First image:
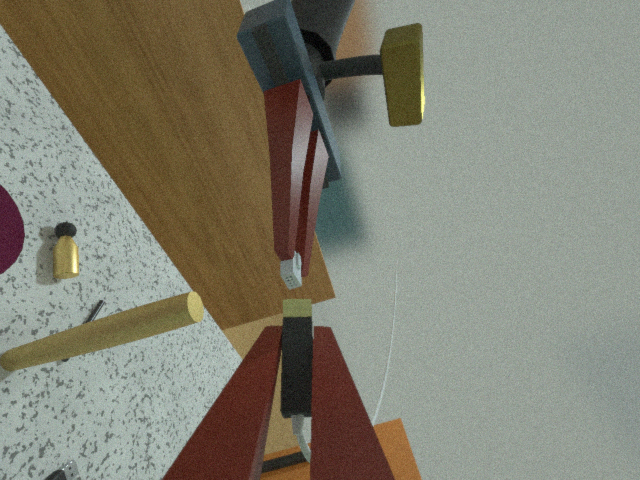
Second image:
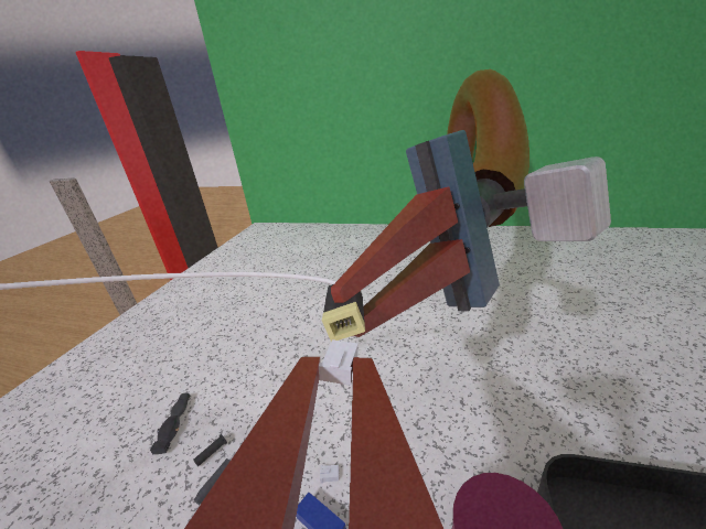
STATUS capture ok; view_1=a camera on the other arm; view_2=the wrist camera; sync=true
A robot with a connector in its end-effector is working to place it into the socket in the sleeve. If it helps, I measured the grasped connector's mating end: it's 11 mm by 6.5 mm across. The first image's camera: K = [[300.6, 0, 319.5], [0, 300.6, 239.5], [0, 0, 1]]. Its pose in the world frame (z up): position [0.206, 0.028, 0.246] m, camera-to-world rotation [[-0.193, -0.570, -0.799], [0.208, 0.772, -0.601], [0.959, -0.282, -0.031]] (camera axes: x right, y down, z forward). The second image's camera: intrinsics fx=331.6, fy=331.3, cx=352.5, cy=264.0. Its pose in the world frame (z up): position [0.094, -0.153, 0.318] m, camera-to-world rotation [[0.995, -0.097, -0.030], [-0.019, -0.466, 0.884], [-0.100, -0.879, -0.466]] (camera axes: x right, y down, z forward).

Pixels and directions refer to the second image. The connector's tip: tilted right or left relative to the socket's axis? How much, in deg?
Right, 12.4°
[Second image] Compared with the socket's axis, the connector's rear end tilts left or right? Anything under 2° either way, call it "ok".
Left
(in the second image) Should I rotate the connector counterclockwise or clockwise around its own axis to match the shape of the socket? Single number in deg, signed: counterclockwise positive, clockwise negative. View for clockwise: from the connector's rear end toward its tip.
21.1
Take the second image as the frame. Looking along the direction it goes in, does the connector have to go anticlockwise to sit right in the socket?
Yes
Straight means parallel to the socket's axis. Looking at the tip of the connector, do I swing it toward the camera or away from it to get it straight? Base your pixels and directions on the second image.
Away
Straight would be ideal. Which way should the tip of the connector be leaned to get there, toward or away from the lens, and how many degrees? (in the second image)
Away from the lens, 6.4°
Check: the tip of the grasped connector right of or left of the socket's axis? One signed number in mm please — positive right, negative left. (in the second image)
1.1
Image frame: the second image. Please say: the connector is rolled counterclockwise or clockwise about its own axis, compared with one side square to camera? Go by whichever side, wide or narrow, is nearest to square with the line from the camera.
Counterclockwise
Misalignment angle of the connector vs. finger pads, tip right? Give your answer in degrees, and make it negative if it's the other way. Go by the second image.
11.5
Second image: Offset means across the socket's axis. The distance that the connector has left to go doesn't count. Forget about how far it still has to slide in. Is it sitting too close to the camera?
No
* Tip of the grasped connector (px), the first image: (291, 281)
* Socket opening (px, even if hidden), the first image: (297, 306)
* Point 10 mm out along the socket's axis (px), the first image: (297, 287)
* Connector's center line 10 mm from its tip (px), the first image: (291, 266)
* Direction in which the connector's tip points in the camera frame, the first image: [0.08, 0.64, -0.76]
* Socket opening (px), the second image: (343, 326)
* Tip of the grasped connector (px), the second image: (345, 347)
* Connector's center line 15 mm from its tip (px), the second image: (335, 371)
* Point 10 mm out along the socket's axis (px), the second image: (343, 337)
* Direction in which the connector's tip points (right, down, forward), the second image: [0.22, -0.40, 0.89]
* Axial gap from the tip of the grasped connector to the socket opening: 13.1 mm
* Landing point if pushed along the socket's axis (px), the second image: (345, 331)
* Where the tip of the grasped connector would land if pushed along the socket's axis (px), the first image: (290, 307)
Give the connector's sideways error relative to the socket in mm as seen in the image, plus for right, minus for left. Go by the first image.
-3.0 mm
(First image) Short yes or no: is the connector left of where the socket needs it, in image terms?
Yes
